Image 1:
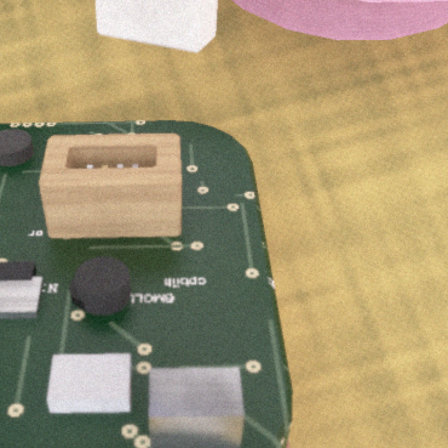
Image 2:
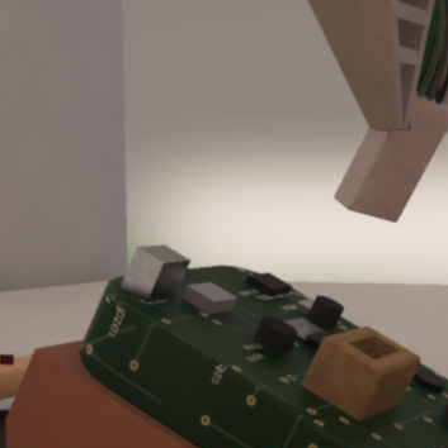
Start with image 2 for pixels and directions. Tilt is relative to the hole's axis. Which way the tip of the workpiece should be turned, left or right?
It should be turned to the right.

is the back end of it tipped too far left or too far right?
right

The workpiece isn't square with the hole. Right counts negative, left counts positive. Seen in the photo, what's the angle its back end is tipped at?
-3°

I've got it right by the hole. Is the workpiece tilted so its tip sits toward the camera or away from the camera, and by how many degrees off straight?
Tip away from the camera, 2°

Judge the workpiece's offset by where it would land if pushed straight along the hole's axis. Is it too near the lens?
Yes

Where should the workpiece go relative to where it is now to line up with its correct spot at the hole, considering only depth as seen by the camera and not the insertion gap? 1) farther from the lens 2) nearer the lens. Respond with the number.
1

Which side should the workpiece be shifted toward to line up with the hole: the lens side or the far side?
the far side

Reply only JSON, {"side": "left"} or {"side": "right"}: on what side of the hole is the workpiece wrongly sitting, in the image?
{"side": "left"}

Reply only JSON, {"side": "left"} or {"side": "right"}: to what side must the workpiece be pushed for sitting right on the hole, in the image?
{"side": "right"}

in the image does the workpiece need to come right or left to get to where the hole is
right
